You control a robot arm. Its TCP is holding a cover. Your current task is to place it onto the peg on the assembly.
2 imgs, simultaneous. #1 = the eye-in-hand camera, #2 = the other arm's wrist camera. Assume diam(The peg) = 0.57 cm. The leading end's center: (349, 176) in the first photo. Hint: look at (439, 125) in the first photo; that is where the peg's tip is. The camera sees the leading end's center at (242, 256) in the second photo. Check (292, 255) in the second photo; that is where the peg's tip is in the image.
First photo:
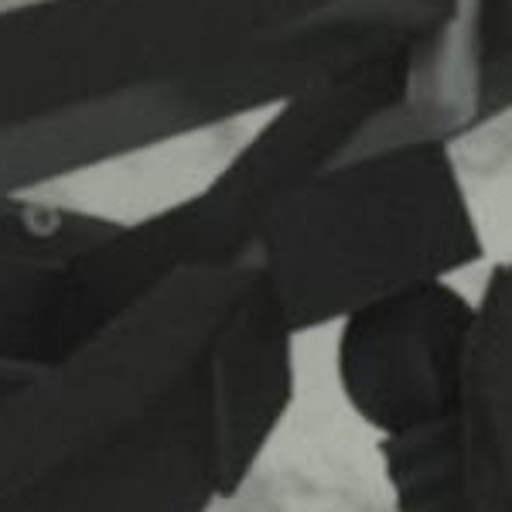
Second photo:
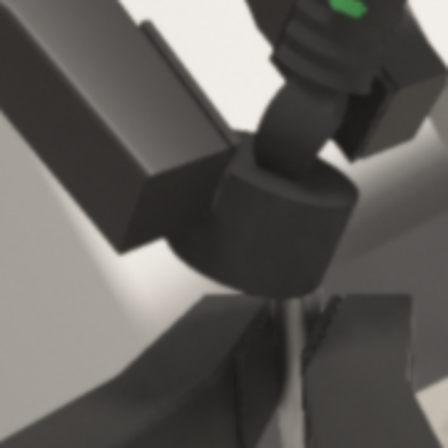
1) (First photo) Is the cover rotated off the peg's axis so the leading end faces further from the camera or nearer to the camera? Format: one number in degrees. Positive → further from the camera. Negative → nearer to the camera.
-9
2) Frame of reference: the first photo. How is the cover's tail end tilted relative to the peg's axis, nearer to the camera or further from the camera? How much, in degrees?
9° further
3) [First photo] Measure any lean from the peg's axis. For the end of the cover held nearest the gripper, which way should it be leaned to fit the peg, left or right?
left
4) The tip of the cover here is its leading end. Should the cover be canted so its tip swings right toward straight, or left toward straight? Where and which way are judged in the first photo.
Right
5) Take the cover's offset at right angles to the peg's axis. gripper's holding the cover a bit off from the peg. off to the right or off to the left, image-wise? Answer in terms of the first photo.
to the left
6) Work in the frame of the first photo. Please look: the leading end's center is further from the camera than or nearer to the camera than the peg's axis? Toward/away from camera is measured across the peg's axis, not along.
further
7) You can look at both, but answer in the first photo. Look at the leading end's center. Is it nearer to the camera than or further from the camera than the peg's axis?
further
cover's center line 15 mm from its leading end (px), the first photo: (409, 347)
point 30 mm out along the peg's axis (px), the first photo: (408, 508)
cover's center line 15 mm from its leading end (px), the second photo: (300, 125)
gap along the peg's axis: 3.7 mm
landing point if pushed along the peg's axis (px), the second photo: (245, 288)
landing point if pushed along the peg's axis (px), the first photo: (354, 134)
